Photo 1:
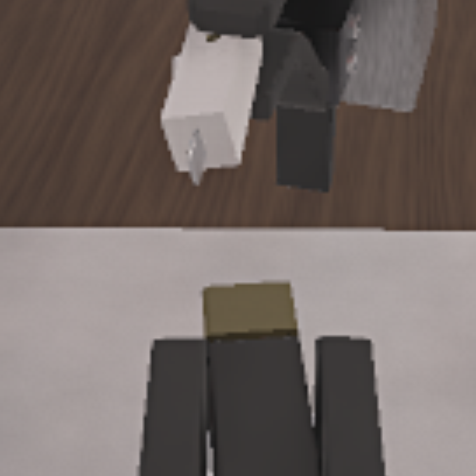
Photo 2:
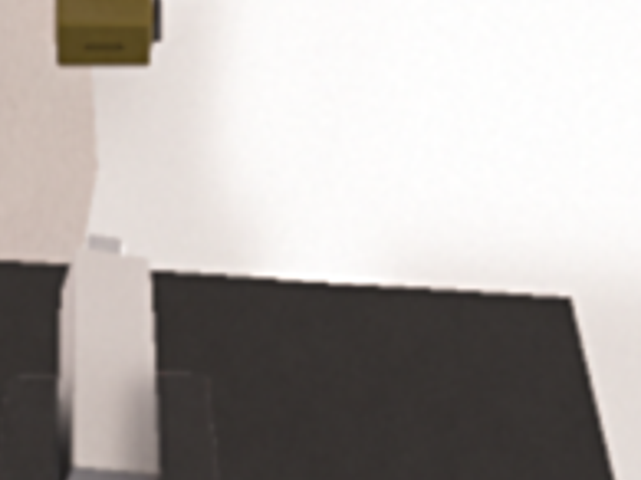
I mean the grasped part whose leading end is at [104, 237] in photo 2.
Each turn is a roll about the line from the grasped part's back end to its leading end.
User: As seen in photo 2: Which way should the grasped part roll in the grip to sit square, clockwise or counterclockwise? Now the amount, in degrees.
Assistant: Counterclockwise, 13°
